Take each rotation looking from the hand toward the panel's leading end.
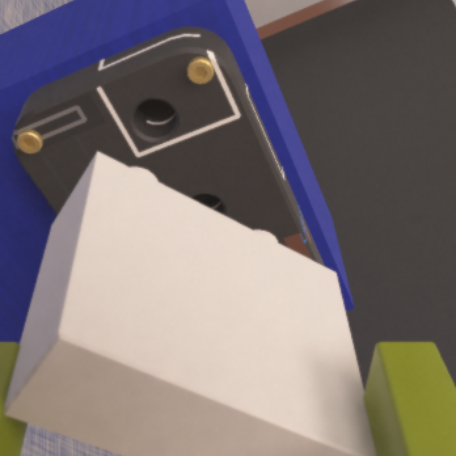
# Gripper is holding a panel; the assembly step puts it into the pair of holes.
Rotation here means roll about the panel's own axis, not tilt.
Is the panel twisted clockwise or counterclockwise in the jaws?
Clockwise
